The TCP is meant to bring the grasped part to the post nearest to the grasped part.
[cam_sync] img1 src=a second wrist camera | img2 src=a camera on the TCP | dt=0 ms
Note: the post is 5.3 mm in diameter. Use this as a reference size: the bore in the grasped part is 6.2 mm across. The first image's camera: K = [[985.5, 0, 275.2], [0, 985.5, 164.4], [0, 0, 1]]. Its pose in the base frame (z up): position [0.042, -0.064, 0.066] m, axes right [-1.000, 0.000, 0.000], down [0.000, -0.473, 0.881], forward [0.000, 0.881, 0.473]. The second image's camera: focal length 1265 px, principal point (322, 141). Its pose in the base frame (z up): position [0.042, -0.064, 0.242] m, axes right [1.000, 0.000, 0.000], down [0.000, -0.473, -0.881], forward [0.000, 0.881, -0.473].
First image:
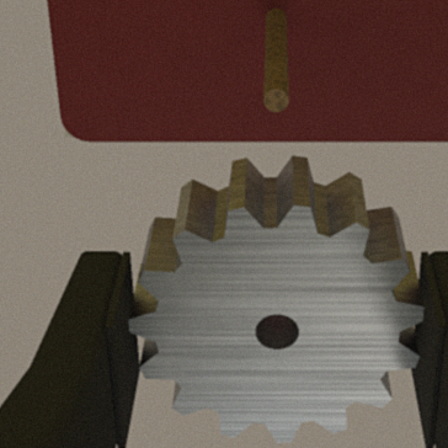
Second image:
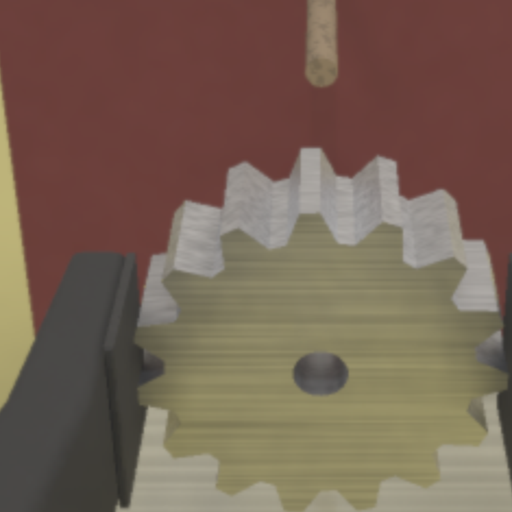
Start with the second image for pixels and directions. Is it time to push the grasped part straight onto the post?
Yes. It's lined up and straight, so push it straight on.
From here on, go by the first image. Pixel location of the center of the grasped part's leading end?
(277, 275)
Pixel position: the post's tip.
(276, 100)
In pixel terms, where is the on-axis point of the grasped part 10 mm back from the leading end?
(277, 314)
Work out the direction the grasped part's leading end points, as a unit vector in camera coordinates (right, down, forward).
[0.00, -0.47, 0.88]
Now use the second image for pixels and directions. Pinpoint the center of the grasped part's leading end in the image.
(320, 300)
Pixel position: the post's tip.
(321, 72)
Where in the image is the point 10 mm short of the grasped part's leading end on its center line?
(320, 351)
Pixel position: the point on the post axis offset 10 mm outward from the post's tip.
(321, 99)
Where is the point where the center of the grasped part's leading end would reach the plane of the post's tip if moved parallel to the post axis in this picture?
(321, 72)
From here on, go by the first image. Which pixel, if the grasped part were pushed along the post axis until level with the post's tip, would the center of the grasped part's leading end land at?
(276, 100)
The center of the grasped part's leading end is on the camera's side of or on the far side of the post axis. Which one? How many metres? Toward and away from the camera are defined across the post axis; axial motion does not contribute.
0.000 m
